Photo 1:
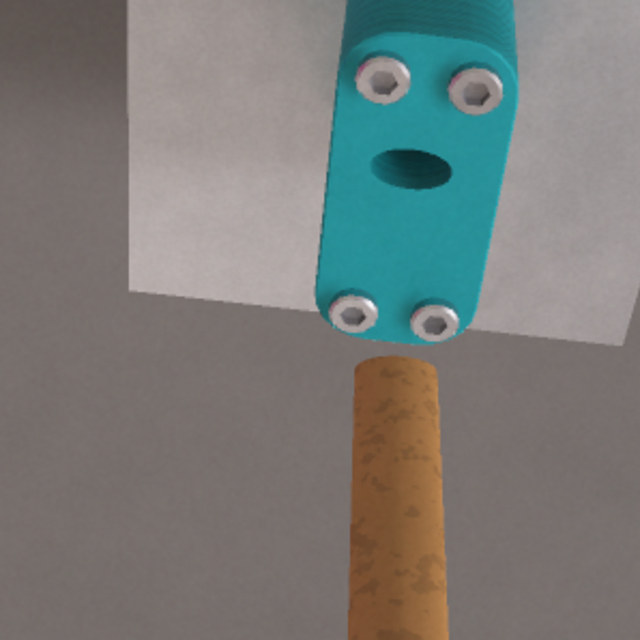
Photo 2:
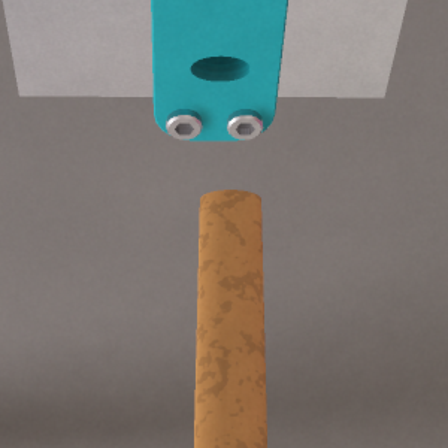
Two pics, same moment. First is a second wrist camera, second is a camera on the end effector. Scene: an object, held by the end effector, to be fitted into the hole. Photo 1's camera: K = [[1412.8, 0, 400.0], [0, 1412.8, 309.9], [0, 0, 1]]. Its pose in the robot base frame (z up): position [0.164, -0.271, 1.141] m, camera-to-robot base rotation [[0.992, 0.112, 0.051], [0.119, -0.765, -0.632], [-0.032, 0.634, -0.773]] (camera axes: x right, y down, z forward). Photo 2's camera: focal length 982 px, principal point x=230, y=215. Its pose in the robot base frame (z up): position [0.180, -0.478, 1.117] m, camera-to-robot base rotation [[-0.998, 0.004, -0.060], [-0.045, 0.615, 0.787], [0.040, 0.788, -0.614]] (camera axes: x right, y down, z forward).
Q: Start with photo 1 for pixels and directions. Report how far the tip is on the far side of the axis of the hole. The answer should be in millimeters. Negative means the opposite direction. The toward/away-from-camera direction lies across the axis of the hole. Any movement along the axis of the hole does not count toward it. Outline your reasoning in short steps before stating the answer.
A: Photo 1: tip at x=395, y=372, hole at x=411, y=169
Photo 2: tip at x=230, y=199, hole at x=220, y=69
Let g be the gap along the axis, d the offset away from photo 1's camera, and s the offset to the right in photo 1
s ≈ -0.6 mm
In photo 1 it looks 21.2 mm out along the axis: 0.55 g + 0.83 d = 21.2
In photo 2 it looks 18.4 mm out along the axis: 0.69 g - 0.72 d + 0.01 s = 18.4
Solving: g = 31.5 mm, d = 4.7 mm
Answer: 4.7
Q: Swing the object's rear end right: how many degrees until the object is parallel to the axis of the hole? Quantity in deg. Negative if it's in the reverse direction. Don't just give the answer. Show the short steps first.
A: Tip at x=395, y=372
30 mm back along its center line: x=397, y=598
If it were straight, that would be at x=384, y=598
The difference has a component of 13.6 px right
At about 11.29 px/mm, that's 13.6 / 11.29 = 1.2 mm
Its rear end leans asin(1.2 / 30) = 2° that way, so its tip points left
Answer: -2
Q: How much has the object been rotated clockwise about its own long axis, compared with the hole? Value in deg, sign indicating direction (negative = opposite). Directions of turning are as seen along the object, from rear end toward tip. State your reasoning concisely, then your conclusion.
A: Across its tip, its midline runs from x=355, y=370 to x=436, y=374
Matched to the hole, that would run from x=355, y=368 to x=436, y=375
So it's rolled about 3° counterclockwise
Answer: -3
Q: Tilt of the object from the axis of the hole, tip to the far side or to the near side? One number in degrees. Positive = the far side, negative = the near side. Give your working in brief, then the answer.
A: Tip at x=395, y=372
30 mm back along its center line: x=397, y=598
If it were straight, that would be at x=384, y=598
The difference has a component of 0.2 px to the near side
At about 7.27 px/mm, that's 0.2 / 7.27 = 0.0 mm
Its rear end leans asin(0.0 / 30) = 0° that way
Answer: 0
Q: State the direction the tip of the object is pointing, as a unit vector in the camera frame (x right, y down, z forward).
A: [-0.01, -0.63, 0.77]
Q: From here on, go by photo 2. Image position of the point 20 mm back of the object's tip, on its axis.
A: x=230, y=320
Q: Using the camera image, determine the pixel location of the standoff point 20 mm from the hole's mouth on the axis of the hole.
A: x=224, y=160
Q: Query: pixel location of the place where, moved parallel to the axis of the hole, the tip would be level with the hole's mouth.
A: x=222, y=48
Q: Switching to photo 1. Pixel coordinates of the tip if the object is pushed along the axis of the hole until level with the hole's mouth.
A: x=404, y=200
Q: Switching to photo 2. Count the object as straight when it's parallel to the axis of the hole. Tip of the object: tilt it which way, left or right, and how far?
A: 2° to the left
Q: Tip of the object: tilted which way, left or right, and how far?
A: 2° to the right
